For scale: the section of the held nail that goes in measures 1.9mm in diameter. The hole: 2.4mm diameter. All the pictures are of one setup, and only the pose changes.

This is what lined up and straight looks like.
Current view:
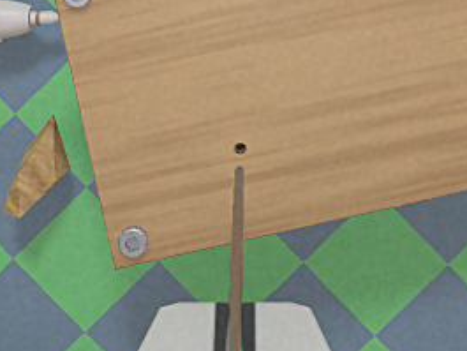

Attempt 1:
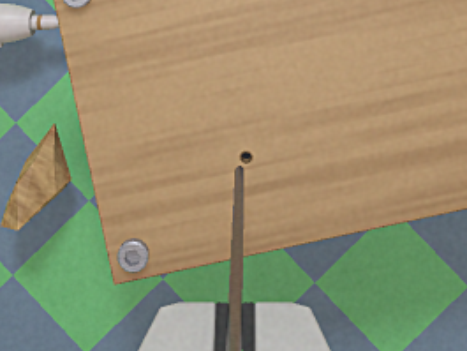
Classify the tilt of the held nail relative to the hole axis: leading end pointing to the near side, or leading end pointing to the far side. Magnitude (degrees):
Near side, 1.7 degrees
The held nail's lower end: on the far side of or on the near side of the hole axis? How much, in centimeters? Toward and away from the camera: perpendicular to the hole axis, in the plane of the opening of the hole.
Far side, 0.1 cm
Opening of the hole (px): (246, 158)

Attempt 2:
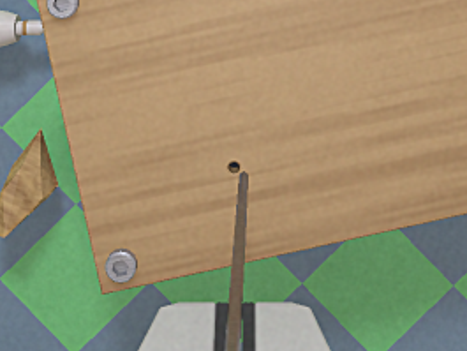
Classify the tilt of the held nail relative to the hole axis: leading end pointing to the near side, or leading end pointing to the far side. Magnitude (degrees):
Far side, 0.9 degrees
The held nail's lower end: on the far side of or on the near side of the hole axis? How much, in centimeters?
0.0 cm
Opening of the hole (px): (234, 168)

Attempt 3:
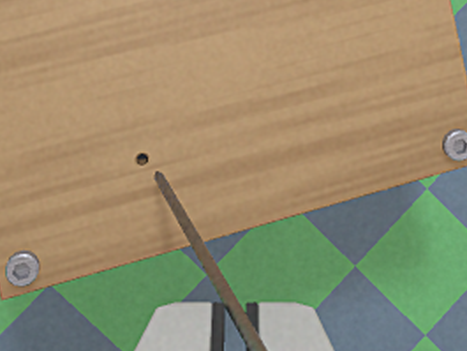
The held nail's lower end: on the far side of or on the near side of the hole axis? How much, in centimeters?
Far side, 0.2 cm
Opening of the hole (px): (142, 160)

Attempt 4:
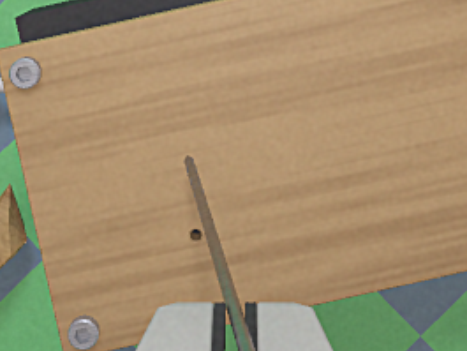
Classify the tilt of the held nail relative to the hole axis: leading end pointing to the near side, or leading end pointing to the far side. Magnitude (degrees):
Near side, 0.6 degrees
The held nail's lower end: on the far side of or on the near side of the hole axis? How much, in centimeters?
Near side, 1.7 cm
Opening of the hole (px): (195, 236)
